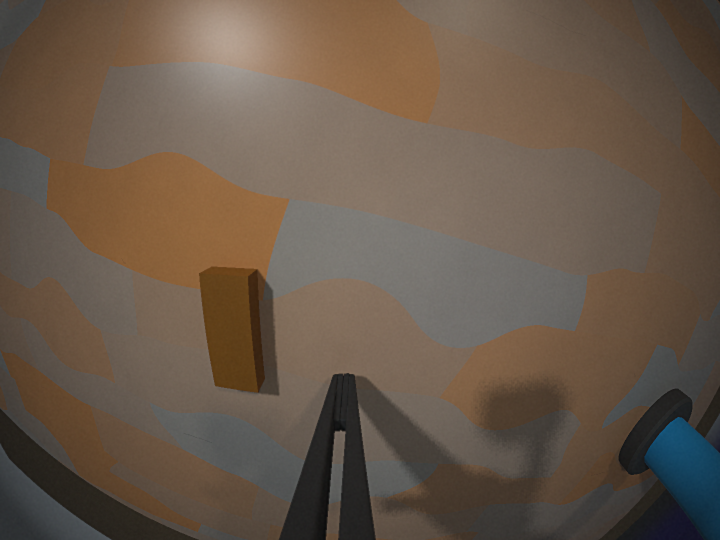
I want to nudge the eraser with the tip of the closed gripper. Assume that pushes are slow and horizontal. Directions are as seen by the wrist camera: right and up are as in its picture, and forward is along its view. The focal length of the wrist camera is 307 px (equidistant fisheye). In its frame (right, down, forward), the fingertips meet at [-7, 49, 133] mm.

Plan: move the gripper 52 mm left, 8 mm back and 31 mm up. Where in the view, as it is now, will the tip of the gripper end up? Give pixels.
[224, 310]

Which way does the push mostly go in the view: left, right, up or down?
left

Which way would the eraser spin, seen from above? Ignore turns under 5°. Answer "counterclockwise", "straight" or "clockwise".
counterclockwise
